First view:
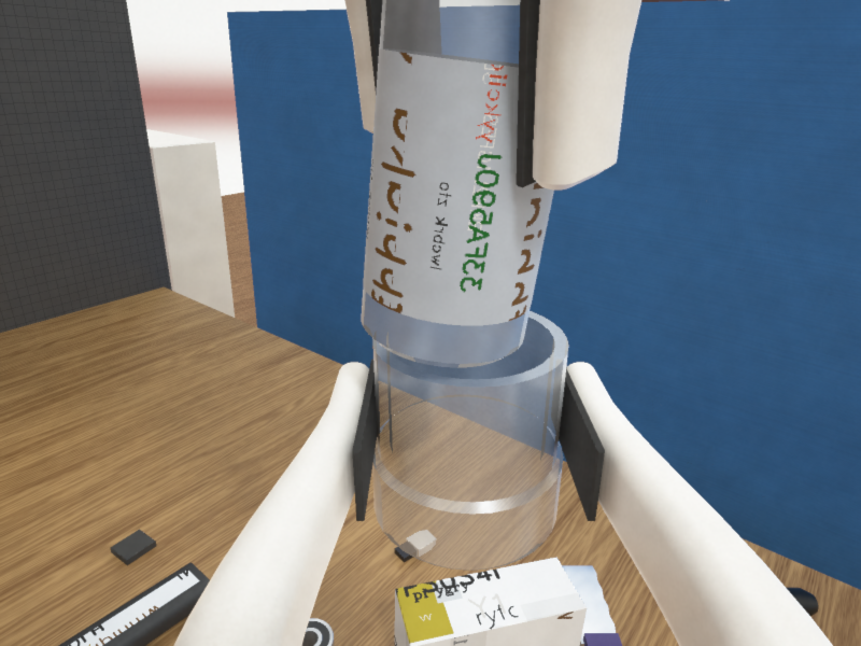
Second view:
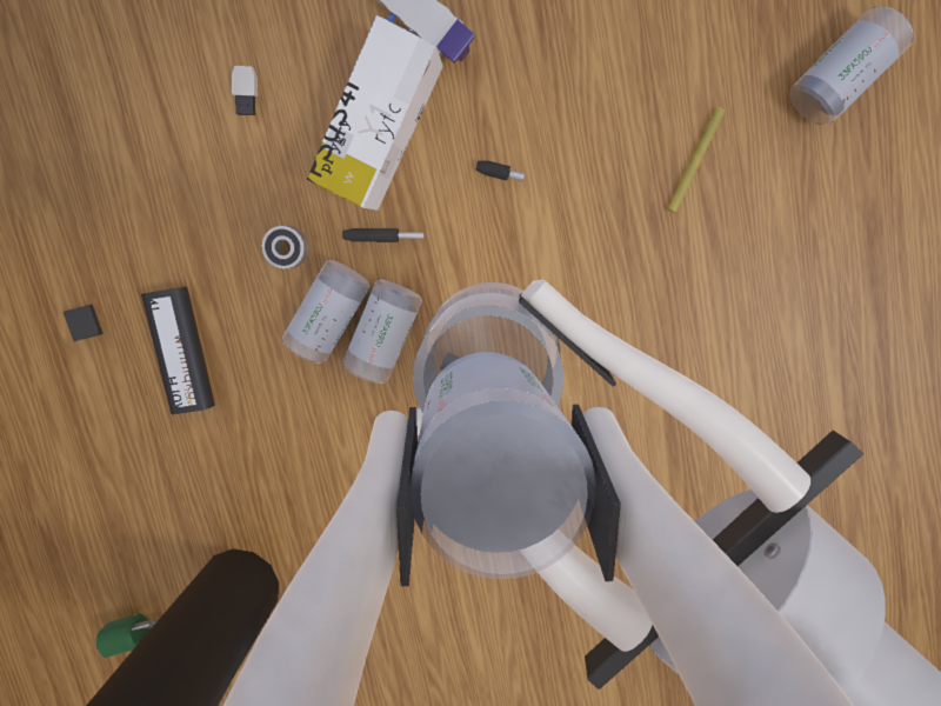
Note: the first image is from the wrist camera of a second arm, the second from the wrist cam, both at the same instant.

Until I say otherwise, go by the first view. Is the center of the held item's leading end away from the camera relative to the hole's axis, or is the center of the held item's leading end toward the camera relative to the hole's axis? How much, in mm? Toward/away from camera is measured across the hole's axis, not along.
Toward, 5 mm

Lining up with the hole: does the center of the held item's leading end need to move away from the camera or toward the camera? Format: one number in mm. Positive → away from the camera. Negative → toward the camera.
5

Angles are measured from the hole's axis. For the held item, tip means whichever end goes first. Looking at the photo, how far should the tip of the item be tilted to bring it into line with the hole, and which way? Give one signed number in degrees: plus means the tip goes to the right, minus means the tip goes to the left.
6°

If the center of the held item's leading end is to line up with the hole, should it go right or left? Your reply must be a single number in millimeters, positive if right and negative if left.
6

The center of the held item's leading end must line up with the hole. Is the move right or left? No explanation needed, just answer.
Right
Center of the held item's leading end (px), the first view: (441, 331)
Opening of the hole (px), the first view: (469, 337)
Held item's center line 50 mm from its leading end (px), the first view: (476, 75)
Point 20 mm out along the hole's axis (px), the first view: (472, 250)
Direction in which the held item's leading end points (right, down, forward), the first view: [-0.11, 0.90, 0.43]
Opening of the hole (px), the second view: (487, 379)
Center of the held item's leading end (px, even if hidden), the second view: (485, 411)
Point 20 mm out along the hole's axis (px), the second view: (485, 400)
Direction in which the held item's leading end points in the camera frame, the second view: [-0.03, -0.14, 0.99]
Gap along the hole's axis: 4 mm
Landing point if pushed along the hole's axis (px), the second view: (486, 407)
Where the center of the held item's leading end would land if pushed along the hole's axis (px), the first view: (441, 347)

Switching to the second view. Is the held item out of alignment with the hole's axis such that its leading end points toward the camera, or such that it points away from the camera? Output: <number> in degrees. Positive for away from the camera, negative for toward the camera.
5

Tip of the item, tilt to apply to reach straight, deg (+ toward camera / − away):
5°
